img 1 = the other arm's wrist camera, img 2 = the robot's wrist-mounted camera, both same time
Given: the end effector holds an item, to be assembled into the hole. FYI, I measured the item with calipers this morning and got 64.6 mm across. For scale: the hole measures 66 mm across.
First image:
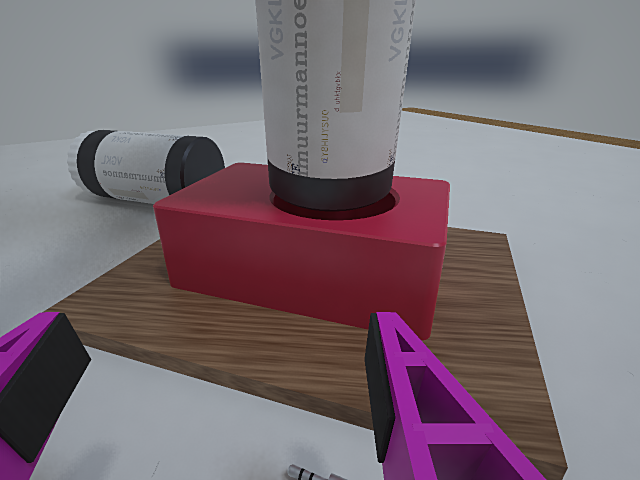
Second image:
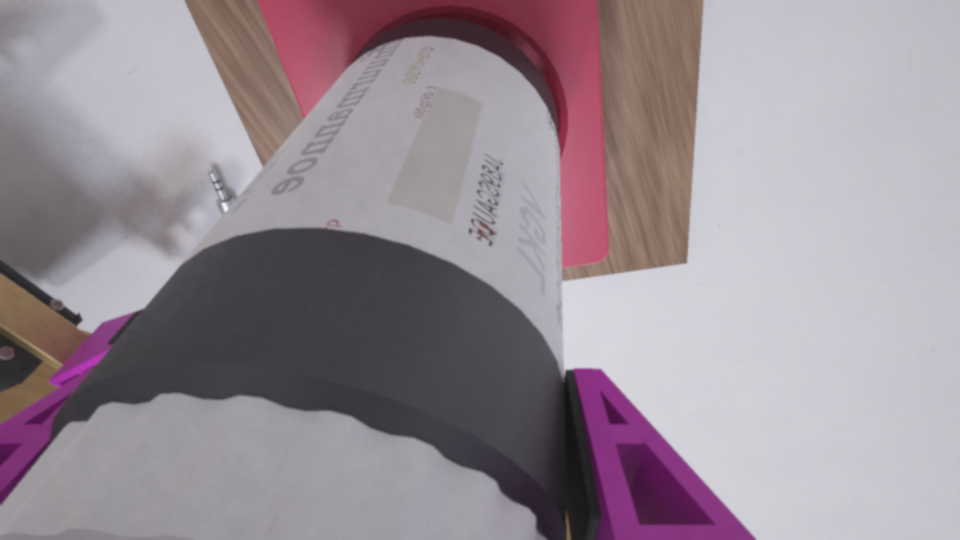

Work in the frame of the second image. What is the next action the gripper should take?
Tilt the item's back end 5 deg right and 5 deg towards the camera, pivoting on its leading end. Shift the item 2 mm right and 2 mm away from the camera. Then guide it straight in.
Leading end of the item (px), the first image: (330, 183)
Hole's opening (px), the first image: (334, 194)
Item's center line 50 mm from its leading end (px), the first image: (332, 83)
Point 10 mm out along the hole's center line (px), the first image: (334, 176)
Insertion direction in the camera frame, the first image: [0.01, 0.89, 0.45]
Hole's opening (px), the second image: (454, 131)
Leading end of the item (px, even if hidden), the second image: (448, 133)
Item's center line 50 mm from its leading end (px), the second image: (414, 233)
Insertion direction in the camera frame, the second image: [0.00, -0.59, 0.80]
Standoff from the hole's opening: 6 mm
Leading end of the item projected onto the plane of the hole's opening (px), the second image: (449, 125)
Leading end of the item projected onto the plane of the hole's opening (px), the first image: (330, 194)
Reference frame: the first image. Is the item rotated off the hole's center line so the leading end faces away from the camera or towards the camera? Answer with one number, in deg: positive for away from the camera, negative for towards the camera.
7
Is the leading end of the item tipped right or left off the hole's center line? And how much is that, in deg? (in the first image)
Left, 1 deg
